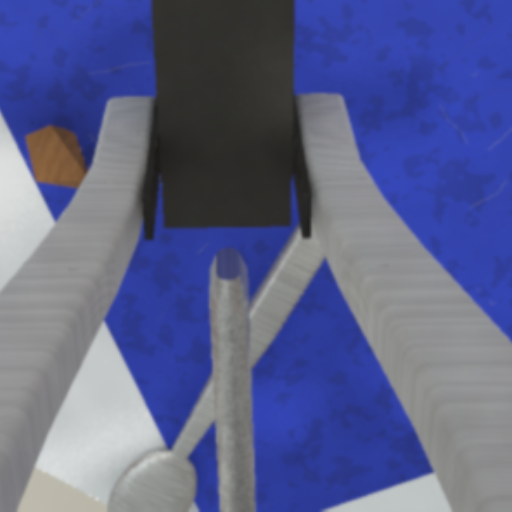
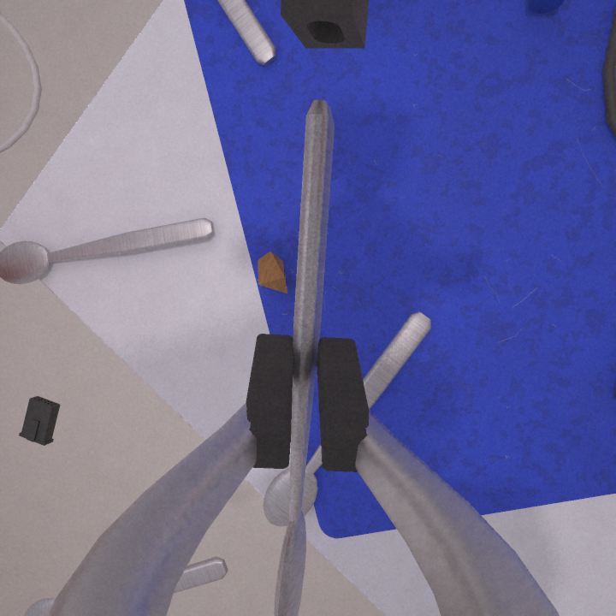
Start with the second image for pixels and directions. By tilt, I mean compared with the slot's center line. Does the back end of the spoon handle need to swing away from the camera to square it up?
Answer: Yes

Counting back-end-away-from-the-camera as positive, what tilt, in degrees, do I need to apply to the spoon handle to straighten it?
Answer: 5 degrees
